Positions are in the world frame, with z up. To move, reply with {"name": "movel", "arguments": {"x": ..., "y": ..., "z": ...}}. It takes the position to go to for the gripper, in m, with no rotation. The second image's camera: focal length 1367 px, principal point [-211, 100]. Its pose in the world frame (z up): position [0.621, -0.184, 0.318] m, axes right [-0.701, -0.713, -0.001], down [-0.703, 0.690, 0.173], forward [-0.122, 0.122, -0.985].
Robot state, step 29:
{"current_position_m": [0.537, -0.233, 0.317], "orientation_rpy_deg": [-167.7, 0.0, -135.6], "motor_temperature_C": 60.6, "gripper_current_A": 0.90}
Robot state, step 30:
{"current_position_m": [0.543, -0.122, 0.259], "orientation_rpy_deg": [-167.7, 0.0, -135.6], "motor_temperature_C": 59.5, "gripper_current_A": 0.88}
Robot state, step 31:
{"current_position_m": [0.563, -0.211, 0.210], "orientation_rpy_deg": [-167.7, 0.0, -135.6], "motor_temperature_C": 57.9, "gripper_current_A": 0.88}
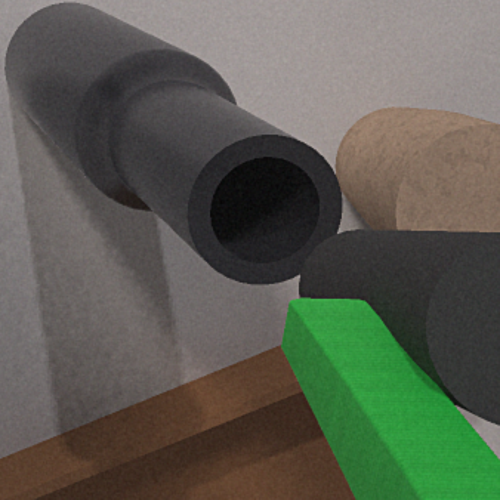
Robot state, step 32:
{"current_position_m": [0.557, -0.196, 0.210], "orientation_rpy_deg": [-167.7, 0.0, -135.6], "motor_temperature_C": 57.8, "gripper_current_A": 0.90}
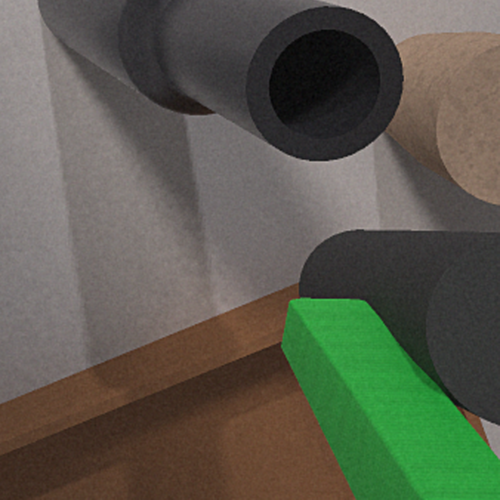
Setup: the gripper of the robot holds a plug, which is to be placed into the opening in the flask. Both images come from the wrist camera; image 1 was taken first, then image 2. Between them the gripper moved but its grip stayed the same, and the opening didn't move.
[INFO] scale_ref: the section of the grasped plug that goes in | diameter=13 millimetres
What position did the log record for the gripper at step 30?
[0.543, -0.122, 0.259]
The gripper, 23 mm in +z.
{"name": "movel", "arguments": {"x": 0.557, "y": -0.196, "z": 0.233}}
